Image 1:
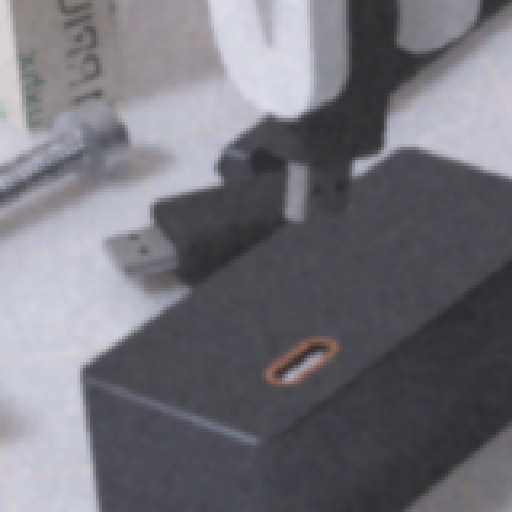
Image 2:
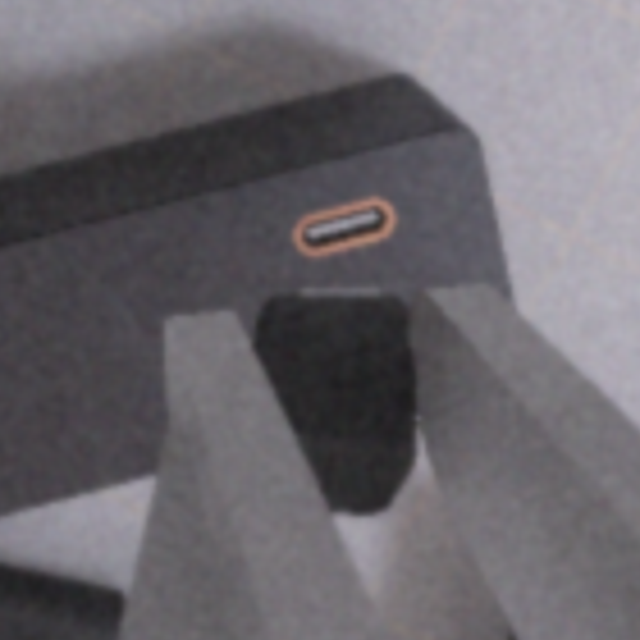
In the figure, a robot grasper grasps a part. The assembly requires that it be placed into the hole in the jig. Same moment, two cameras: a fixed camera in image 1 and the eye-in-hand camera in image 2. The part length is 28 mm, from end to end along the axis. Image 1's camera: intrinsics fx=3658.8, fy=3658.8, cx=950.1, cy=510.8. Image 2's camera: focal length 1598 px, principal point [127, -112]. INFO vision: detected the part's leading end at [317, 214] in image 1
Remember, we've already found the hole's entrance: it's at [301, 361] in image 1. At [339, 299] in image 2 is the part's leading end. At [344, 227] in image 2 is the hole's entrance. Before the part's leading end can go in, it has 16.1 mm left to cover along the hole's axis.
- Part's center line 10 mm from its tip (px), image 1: [326, 124]
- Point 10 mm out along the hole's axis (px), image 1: [294, 281]
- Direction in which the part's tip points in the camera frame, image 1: [-0.17, 0.91, 0.37]
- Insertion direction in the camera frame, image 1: [-0.02, 0.82, 0.57]
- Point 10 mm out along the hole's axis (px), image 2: [370, 265]
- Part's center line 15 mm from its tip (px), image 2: [332, 382]
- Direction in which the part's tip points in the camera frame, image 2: [0.17, -0.17, 0.97]
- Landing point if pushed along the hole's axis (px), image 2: [301, 235]
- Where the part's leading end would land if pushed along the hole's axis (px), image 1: [328, 344]

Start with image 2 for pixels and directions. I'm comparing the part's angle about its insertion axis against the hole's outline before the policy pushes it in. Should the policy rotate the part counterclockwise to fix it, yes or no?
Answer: Yes.

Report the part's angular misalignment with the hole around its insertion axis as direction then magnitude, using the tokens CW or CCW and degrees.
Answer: CW 9

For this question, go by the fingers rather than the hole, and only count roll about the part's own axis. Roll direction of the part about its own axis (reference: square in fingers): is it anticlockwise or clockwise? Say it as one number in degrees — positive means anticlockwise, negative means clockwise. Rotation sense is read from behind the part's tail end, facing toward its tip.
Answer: 0

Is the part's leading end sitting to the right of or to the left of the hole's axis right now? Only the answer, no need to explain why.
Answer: Left

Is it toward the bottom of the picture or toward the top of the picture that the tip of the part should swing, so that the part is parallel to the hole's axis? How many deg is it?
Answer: 3° down

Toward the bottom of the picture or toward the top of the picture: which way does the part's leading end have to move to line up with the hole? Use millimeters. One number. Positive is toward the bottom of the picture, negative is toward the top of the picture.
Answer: -1

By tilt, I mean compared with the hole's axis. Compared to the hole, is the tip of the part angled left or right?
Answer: Right.

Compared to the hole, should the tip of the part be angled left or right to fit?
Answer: Left.

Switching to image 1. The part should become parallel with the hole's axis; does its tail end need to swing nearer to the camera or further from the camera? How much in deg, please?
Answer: 11° nearer

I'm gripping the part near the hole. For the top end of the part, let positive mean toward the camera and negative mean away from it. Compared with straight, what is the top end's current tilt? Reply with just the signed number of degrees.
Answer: -11

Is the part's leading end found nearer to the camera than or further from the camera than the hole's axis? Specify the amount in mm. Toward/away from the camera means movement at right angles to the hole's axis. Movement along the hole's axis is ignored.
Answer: 3 mm further

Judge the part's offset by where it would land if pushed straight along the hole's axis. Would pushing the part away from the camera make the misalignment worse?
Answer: Yes
